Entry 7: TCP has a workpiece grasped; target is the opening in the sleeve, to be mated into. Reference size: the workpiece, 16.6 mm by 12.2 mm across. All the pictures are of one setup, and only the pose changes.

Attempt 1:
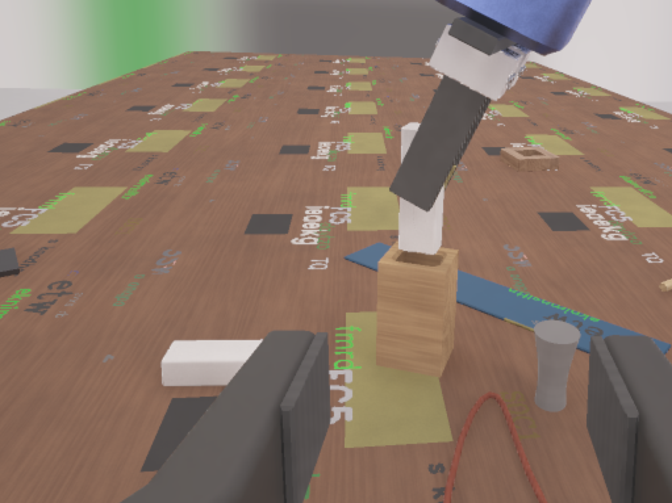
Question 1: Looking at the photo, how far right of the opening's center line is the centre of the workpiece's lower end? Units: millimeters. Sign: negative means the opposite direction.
0

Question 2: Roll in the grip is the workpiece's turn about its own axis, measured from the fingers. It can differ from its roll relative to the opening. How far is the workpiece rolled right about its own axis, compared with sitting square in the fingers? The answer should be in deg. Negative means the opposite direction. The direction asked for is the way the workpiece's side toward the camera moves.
0
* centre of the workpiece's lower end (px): (420, 247)

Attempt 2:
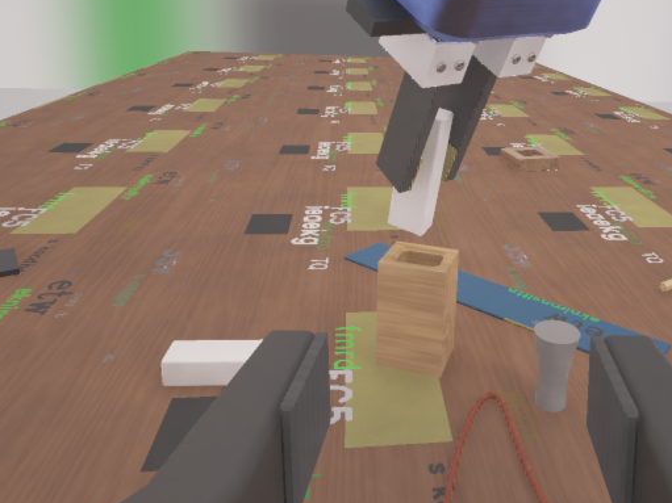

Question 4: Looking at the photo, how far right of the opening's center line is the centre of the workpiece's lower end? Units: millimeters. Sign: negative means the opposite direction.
-5

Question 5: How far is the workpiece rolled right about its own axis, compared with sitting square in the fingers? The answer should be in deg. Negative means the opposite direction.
29
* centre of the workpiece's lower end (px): (409, 224)

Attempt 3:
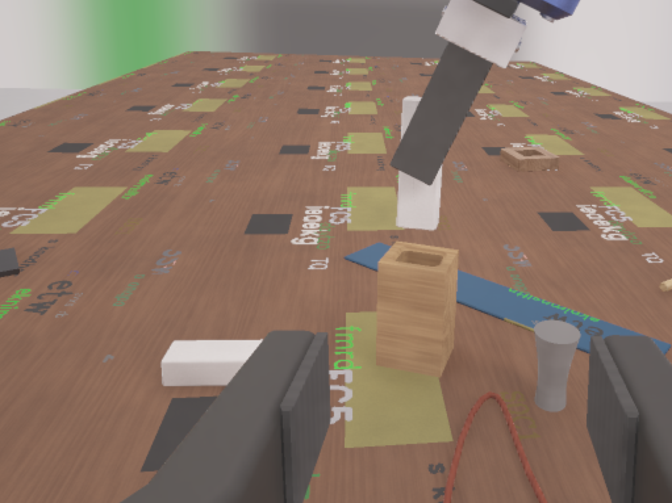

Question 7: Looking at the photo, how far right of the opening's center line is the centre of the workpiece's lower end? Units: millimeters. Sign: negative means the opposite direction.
-1

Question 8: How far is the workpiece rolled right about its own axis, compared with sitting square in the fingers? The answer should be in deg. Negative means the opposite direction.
0
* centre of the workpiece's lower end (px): (417, 225)

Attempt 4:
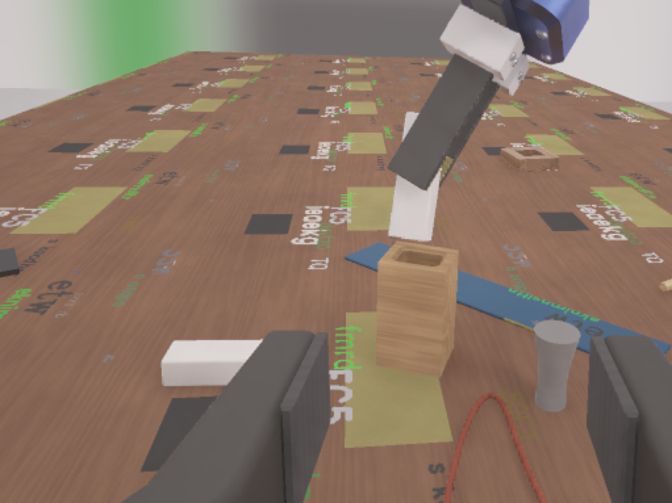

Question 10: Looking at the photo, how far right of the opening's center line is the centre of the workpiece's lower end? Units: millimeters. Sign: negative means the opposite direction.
-5

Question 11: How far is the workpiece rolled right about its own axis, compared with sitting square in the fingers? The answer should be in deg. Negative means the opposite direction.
0
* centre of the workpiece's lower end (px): (409, 238)

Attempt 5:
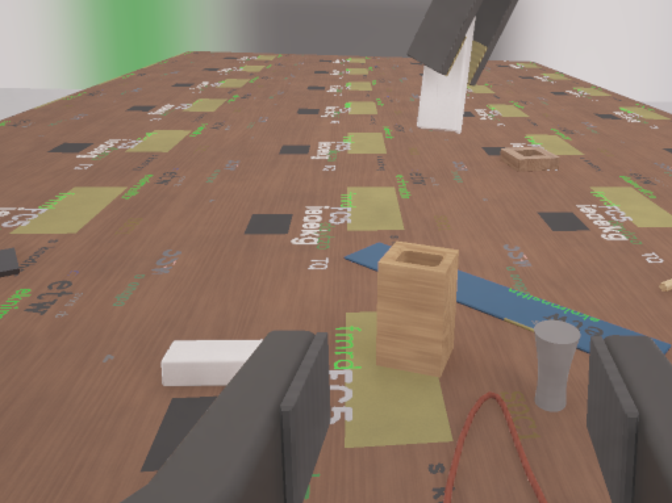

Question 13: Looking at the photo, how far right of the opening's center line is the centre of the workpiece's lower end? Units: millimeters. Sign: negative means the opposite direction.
6

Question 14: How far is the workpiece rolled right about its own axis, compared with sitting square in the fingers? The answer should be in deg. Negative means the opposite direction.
21
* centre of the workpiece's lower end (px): (438, 130)

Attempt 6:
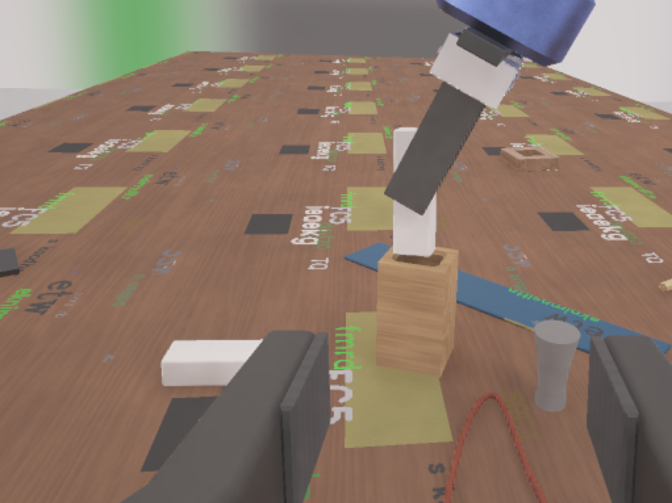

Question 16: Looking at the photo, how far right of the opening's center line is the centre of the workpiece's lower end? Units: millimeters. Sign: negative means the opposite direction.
-2

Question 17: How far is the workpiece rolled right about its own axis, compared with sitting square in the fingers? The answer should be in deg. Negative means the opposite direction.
0
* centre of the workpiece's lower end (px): (414, 251)

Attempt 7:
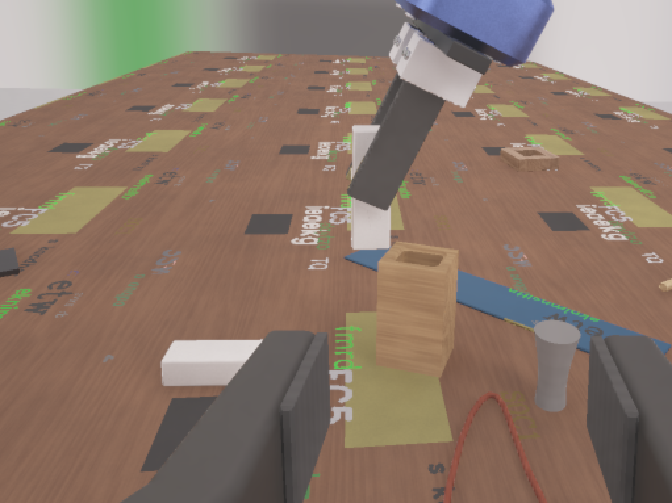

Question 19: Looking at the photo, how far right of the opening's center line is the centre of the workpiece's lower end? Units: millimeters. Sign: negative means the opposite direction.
-22

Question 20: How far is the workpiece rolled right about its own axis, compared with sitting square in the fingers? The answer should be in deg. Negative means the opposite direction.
0
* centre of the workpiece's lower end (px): (370, 244)

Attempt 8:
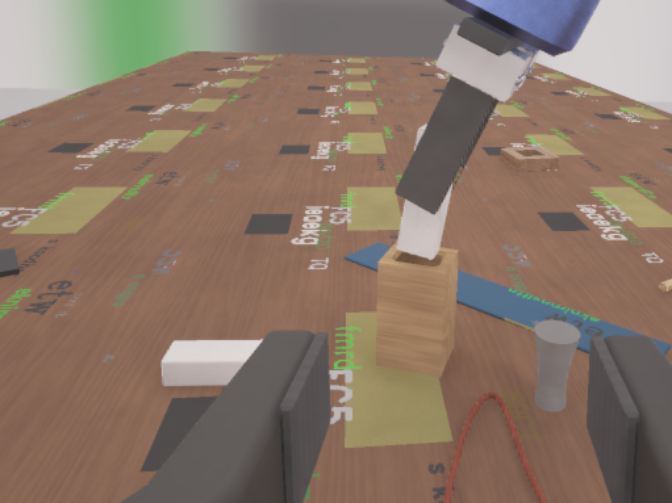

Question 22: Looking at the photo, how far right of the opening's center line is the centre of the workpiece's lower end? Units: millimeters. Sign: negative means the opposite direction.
-1

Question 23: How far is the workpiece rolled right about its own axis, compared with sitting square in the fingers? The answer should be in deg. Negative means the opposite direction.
0
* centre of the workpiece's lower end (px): (417, 250)
